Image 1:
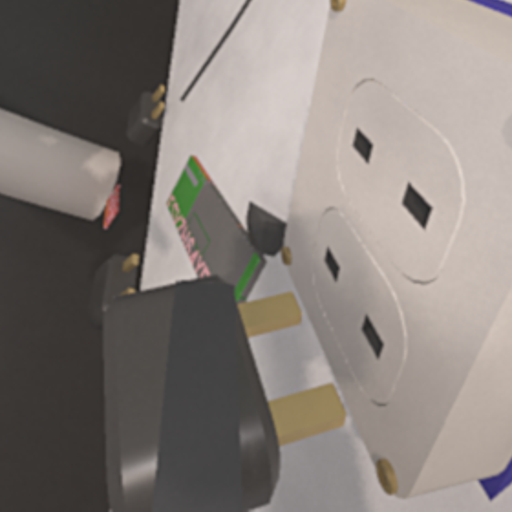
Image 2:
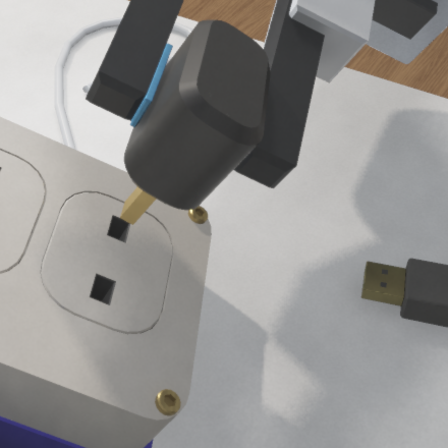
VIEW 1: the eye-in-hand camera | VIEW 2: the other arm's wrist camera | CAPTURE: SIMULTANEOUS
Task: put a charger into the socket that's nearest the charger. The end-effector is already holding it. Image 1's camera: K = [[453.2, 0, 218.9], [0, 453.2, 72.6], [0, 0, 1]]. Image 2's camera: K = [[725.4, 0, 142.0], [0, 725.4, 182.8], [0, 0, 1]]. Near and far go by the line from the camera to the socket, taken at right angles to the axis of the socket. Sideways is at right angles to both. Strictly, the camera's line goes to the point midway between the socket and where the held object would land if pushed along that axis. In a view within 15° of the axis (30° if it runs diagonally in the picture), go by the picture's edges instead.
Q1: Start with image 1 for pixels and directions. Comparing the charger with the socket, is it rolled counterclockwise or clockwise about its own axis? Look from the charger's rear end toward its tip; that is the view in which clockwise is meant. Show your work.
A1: Across its tip, its midline runs from (292, 295) to (347, 420)
Matched to the socket, that would run from (292, 297) to (347, 418)
So it's rolled about 2° clockwise
Final answer: Clockwise
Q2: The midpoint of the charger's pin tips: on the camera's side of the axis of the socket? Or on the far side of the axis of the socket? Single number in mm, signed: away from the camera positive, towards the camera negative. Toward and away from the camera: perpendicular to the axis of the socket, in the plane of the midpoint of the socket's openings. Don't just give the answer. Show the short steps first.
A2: Image 1: tip at (316, 350), socket at (350, 297)
Image 2: tip at (136, 186), socket at (111, 257)
Let g be the gap along the axis, d the offset away from image 1's camera, and s the offset downward in image 1
s ≈ 10.0 mm
In image 1 it looks 10.0 mm out along the axis: 0.9 g + 0.44 d - 0.02 s = 10.0
In image 2 it looks -4.7 mm across the axis (right is positive): 0.94 d + 0.35 s = -4.7
Solving: g = 15.6 mm, d = -8.7 mm
Final answer: -8.7
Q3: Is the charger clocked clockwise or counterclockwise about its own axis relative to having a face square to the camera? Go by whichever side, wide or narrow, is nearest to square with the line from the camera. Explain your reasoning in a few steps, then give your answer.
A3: Across its tip, its midline runs from (292, 295) to (347, 420)
Square to the camera, that would run from (296, 284) to (339, 428)
So it's rolled about 28° counterclockwise
Final answer: Counterclockwise
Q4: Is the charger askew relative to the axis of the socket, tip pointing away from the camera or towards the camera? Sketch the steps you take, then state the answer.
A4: If it were straight, the charger would be seen about 68° from end-on
It's seen about 74° from end-on
Its rear end leans 74 - 68 = 6° away from the camera, so its tip points towards the camera
Final answer: Towards
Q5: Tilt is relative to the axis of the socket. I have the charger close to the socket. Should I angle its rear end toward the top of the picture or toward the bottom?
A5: Top
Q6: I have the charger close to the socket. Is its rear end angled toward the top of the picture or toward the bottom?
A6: Bottom
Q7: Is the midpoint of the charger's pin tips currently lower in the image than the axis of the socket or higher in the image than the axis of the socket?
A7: Lower
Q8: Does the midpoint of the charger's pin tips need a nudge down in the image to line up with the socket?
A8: No
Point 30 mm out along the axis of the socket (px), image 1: (239, 312)
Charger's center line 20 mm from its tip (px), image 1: (231, 374)
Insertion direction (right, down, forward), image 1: [0.97, -0.01, 0.24]
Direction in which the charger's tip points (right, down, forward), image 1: [0.97, -0.13, 0.21]
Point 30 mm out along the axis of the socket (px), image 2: (155, 189)
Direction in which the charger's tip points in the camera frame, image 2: [-0.50, 0.59, 0.63]
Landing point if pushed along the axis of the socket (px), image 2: (115, 221)
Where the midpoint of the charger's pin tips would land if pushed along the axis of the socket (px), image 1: (378, 340)
